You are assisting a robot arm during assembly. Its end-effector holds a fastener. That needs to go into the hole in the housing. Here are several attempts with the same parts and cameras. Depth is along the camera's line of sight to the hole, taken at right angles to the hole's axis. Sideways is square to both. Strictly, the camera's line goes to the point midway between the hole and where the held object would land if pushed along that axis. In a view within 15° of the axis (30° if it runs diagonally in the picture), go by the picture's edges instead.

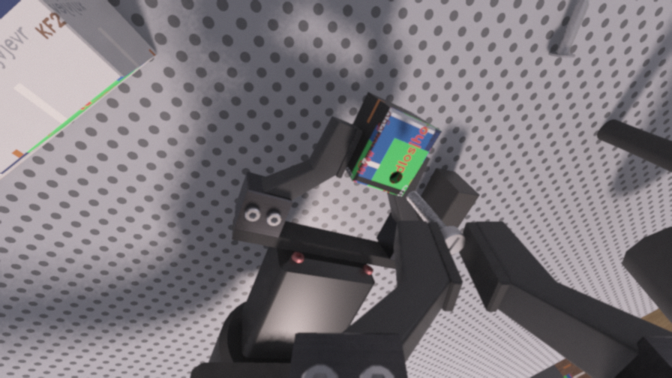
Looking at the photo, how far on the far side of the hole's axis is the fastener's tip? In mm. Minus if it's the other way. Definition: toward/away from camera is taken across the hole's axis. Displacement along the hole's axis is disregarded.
-0.1

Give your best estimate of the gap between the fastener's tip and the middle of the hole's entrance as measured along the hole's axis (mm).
13.2

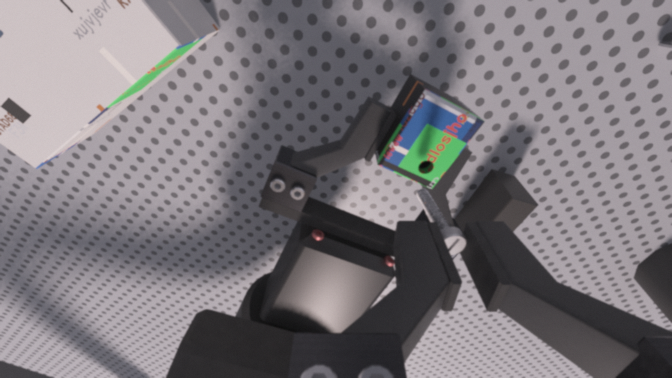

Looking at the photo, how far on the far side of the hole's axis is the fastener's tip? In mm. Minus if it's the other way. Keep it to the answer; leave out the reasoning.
3.4

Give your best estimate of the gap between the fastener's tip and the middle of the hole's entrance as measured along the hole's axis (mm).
8.2

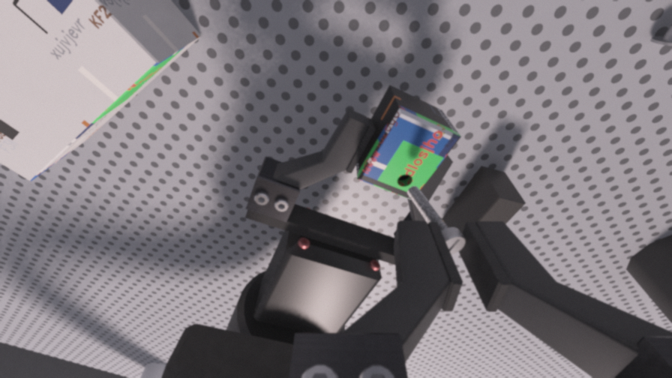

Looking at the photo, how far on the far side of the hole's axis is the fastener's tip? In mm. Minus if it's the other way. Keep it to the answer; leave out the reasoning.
-0.7

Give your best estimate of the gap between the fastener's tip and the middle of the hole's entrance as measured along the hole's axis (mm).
7.3

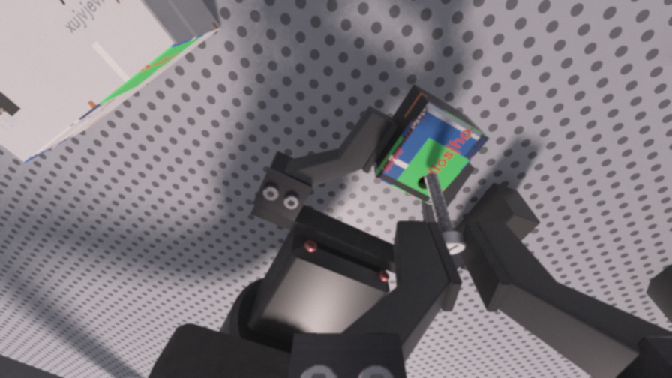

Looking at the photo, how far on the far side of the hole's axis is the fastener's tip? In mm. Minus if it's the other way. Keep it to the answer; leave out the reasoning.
-3.4

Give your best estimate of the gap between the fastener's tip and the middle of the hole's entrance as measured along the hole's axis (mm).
2.8

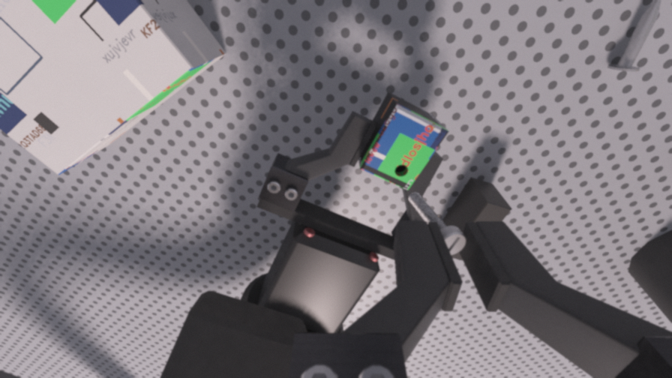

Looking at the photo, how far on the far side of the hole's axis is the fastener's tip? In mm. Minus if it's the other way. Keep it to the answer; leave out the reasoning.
-1.0

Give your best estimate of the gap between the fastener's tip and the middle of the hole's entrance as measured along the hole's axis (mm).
22.2
